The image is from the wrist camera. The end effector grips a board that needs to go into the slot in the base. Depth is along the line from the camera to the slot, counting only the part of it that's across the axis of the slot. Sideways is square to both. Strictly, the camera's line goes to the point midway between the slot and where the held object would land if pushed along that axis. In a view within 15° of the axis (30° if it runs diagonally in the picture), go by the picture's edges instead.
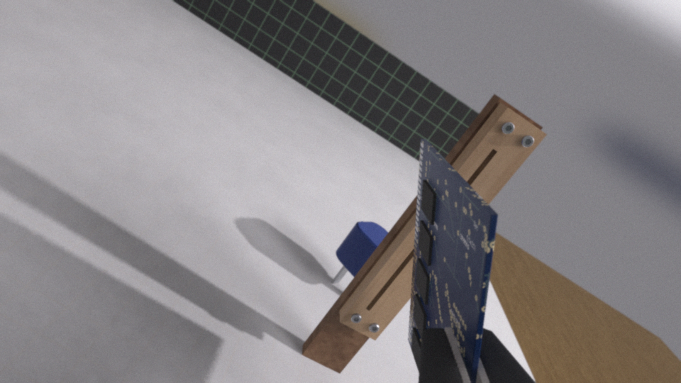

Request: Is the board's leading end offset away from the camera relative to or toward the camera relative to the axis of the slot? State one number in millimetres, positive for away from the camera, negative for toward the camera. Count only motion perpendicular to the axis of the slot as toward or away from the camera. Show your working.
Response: Leading end at (416, 247), slot at (426, 235)
Gap along the axis ≈ 9.9 mm
Pushed straight in, it lands at (411, 234)
Its miss has a component of 6.1 px toward the camera
Scale that way ≈ 2.34 px/mm
Offset = 6.1 / 2.34 = 2.6 mm
Answer: -2.6

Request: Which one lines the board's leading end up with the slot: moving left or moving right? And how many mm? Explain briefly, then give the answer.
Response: Leading end at (416, 247), slot at (426, 235)
Gap along the axis ≈ 9.9 mm
Pushed straight in, it lands at (411, 234)
Its miss has a component of 13.6 px left
Scale that way ≈ 2.68 px/mm
Offset = 13.6 / 2.68 = 5.1 mm
Answer: Right, 5.1 mm

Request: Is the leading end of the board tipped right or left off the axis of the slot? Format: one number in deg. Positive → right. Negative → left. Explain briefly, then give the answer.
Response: Leading end at (416, 247)
50 mm back along its center line: (458, 335)
If it were straight, that would be at (445, 340)
The difference has a component of 14.0 px right
At about 3.86 px/mm, that's 14.0 / 3.86 = 3.6 mm
Its rear end leans asin(3.6 / 50) = 4° that way, so its leading end points left
Answer: -4

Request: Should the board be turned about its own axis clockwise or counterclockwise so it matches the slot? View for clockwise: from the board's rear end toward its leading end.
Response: Clockwise

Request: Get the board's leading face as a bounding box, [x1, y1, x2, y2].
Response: [408, 144, 425, 335]

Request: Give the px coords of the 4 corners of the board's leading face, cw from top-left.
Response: (420, 144), (425, 144), (412, 335), (408, 335)

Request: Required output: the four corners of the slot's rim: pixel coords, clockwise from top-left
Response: (490, 152), (494, 155), (371, 308), (367, 306)

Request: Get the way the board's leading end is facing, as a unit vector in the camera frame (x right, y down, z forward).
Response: [-0.07, -0.36, 0.93]

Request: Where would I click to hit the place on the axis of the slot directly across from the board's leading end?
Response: (431, 248)
